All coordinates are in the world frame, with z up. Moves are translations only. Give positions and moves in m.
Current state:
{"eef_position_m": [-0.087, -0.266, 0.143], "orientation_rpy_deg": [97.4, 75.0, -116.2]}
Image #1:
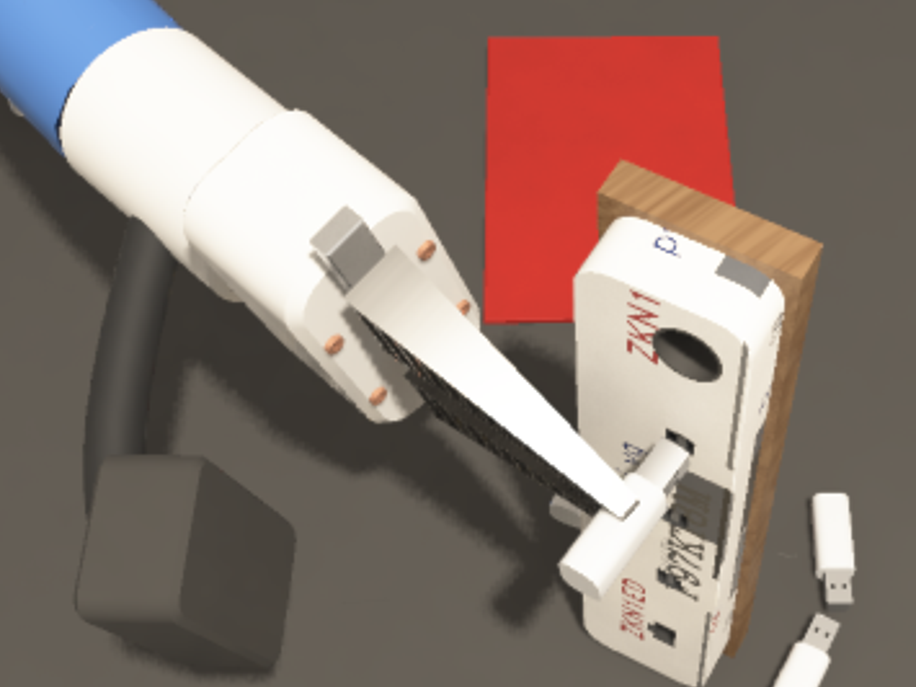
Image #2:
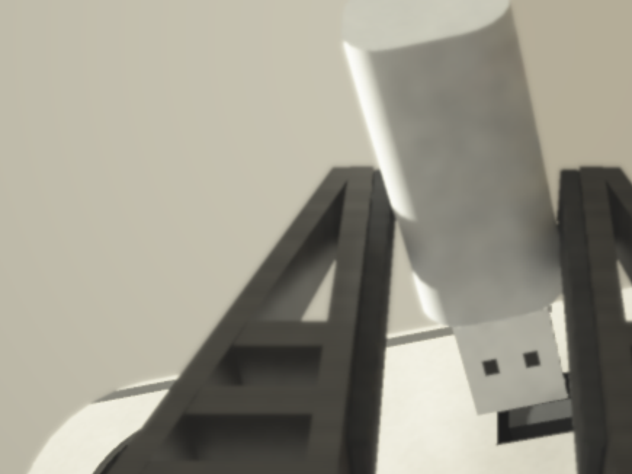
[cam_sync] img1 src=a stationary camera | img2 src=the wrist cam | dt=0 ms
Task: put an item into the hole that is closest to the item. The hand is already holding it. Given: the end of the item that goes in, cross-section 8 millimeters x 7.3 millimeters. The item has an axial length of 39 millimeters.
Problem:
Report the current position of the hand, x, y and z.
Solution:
[-0.087, -0.266, 0.143]
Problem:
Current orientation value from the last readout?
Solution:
[97.4, 75.0, -116.2]
